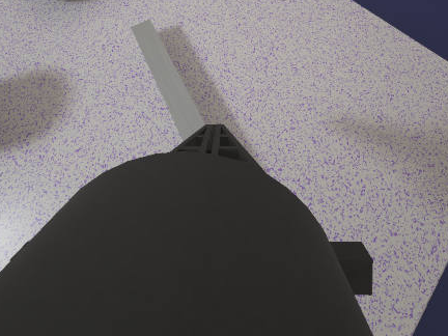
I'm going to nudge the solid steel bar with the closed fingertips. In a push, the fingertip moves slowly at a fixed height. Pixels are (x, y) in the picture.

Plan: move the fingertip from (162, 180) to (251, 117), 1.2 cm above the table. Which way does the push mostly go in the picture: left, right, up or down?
right

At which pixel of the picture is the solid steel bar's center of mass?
(177, 97)

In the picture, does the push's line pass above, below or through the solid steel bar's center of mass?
Below it

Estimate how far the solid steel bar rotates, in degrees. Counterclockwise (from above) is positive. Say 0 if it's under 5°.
34
